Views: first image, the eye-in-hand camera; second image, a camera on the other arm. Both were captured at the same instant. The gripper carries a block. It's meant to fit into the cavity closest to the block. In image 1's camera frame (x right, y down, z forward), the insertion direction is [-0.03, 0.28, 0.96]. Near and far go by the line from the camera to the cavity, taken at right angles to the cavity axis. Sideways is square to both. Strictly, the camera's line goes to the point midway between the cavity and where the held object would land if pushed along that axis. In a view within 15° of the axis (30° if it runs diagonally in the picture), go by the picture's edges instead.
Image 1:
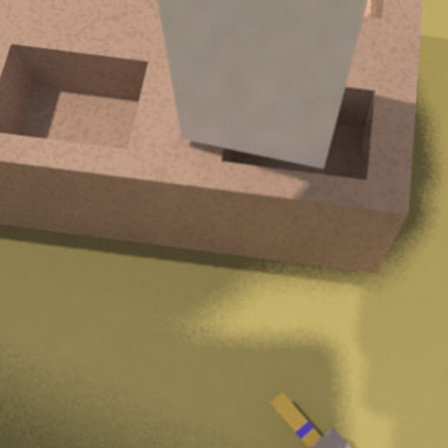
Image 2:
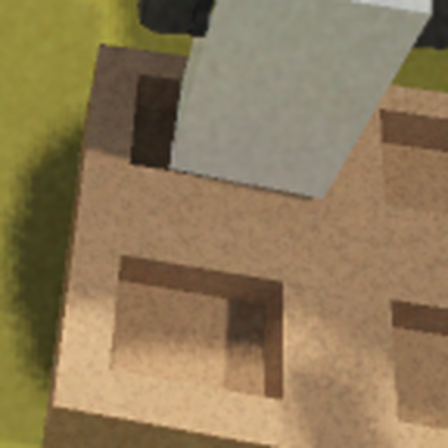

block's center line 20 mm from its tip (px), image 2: [271, 83]
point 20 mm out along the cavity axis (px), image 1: [308, 50]
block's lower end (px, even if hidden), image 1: [263, 112]
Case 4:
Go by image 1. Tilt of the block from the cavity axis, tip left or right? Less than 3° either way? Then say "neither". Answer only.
neither
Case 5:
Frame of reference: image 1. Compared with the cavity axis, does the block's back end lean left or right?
right
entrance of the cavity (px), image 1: [300, 125]
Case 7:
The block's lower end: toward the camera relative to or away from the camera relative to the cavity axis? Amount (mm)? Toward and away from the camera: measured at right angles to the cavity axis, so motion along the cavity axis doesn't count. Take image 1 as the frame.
1.9 mm away
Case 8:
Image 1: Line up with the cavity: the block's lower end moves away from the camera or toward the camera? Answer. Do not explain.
toward
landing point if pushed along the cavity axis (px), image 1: [263, 114]
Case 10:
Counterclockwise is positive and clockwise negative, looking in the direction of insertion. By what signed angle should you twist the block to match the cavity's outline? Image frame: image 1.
+4°
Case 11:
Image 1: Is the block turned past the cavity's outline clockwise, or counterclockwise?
clockwise
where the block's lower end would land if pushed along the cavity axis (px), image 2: [248, 141]
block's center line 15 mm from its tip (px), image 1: [266, 58]
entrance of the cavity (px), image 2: [208, 129]
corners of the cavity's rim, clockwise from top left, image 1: [237, 72], [375, 90], [366, 180], [221, 161]
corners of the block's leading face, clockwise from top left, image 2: [185, 86], [322, 111], [317, 195], [173, 167]
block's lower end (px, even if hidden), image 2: [249, 139]
